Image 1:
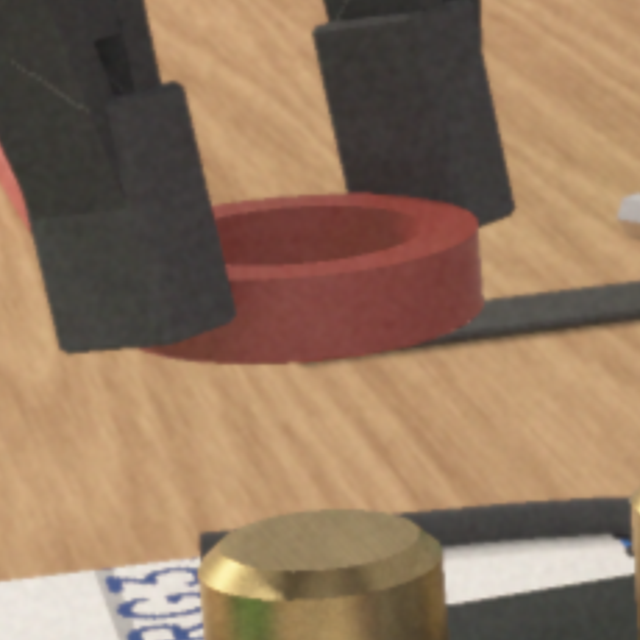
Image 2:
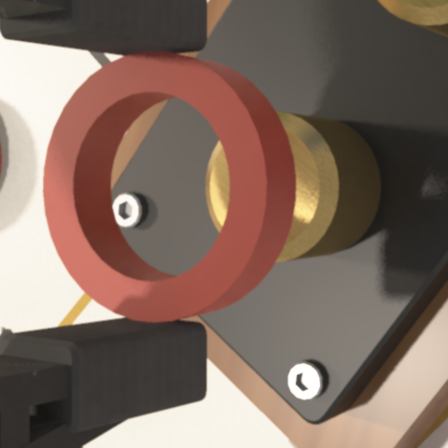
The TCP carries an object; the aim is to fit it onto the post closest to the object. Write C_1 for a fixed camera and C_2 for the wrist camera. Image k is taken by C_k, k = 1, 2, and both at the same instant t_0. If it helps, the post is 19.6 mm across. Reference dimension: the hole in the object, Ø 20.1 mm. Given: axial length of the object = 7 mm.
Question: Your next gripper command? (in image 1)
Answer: It's lined up and straight, so guide it straight on.
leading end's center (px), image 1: (302,317)
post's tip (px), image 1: (319,539)
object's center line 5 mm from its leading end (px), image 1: (296,255)
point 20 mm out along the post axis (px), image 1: (299,298)
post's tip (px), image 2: (263,186)
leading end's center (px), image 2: (183,186)
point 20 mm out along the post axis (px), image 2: (175,187)
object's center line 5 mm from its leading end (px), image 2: (157,186)
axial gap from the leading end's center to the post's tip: 18 mm
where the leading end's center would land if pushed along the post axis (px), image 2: (263,186)
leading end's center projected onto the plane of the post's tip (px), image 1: (320,539)

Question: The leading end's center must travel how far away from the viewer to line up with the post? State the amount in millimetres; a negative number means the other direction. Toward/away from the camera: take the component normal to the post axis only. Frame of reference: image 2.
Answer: 0
